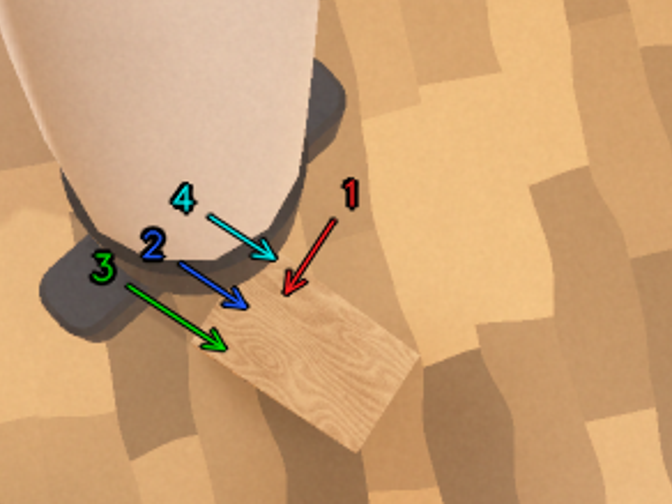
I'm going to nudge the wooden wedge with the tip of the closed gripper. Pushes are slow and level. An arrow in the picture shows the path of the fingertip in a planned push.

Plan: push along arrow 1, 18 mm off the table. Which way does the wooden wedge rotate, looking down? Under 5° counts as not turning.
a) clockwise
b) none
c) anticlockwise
c
